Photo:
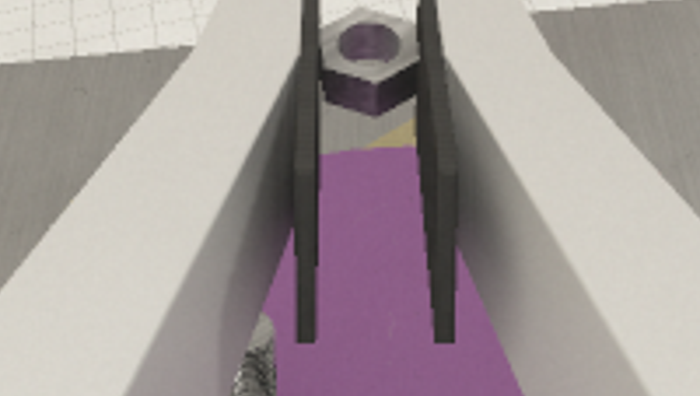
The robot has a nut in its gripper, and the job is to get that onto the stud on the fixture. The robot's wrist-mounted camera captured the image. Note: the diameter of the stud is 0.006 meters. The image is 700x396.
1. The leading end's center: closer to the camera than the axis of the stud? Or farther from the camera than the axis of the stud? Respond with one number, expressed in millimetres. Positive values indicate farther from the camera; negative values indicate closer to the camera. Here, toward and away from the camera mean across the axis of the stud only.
2
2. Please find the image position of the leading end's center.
(368, 80)
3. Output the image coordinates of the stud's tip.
(248, 328)
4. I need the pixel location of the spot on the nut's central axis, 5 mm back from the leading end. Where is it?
(369, 44)
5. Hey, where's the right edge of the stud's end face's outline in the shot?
(274, 328)
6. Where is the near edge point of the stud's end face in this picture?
(248, 350)
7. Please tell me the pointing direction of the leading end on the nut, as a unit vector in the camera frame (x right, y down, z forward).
[0.00, 0.80, 0.60]
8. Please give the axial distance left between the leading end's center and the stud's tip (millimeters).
38 mm
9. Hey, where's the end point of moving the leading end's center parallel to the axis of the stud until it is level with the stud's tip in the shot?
(364, 314)
